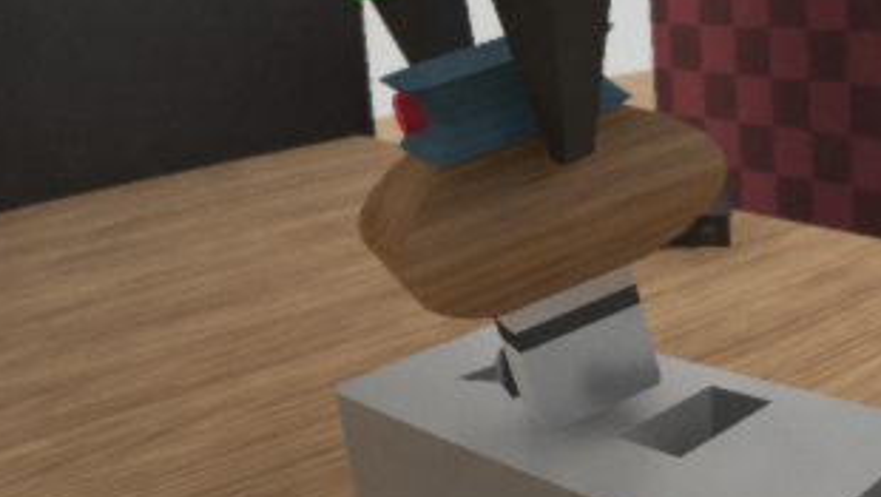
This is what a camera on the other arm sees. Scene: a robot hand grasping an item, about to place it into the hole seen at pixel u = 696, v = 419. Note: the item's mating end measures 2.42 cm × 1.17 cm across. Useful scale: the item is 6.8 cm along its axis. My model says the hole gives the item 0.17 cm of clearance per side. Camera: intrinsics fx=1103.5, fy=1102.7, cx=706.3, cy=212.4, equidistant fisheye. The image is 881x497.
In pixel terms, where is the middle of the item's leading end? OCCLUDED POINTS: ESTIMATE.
(593, 398)

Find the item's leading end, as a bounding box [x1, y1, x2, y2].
[529, 366, 659, 433]

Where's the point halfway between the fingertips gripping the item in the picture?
(520, 151)

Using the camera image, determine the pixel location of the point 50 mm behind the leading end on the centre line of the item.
(519, 149)

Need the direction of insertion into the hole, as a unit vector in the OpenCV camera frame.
[0.05, 0.97, 0.25]

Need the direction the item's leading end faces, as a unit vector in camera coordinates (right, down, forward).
[0.22, 0.92, 0.32]

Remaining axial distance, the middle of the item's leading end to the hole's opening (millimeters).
2.7 mm

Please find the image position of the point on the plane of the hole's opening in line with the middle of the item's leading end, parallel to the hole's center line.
(595, 411)

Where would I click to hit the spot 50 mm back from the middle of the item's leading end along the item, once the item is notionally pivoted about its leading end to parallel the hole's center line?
(570, 137)

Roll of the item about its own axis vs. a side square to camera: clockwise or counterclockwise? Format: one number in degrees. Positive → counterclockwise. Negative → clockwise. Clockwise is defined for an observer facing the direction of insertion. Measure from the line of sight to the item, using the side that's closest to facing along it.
16

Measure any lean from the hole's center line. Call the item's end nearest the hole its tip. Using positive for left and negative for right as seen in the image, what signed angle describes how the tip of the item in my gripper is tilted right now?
-10°

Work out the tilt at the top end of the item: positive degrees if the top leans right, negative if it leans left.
-10°

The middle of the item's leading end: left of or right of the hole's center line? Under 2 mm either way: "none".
Left

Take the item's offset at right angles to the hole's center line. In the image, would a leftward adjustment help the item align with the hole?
No

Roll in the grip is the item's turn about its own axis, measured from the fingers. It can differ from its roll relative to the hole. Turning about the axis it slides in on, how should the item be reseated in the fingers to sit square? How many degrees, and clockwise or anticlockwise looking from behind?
10 degrees anticlockwise

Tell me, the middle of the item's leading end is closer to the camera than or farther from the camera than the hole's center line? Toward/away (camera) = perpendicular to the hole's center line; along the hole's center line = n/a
Farther

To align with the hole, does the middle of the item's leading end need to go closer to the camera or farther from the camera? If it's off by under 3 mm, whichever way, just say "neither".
Closer

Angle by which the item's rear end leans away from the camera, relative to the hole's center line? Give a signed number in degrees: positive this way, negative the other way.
-4

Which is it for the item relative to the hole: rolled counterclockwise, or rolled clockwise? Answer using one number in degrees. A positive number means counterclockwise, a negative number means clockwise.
-23

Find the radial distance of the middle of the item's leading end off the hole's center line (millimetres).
19.9 mm
